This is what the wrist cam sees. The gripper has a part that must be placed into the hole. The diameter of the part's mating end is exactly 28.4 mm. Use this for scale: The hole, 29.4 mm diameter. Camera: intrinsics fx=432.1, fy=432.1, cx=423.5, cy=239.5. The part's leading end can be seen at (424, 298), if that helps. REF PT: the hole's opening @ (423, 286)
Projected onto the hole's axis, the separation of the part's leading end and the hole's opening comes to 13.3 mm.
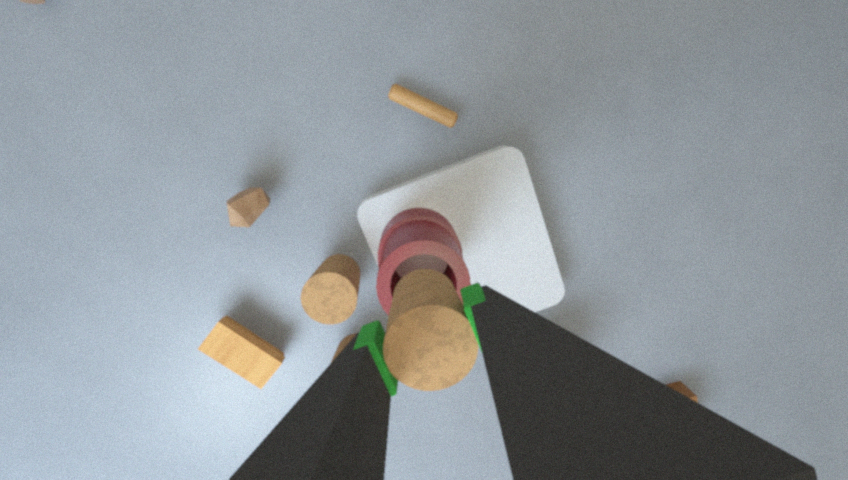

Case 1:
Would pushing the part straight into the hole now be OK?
Yes. It's lined up and straight, so guide it straight in.
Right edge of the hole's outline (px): (456, 282)
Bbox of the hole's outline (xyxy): [390, 254, 457, 317]
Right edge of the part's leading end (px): (455, 294)
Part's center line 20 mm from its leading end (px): (427, 320)
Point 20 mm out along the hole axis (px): (425, 304)
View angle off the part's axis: 23 deg
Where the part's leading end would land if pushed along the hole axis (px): (423, 287)
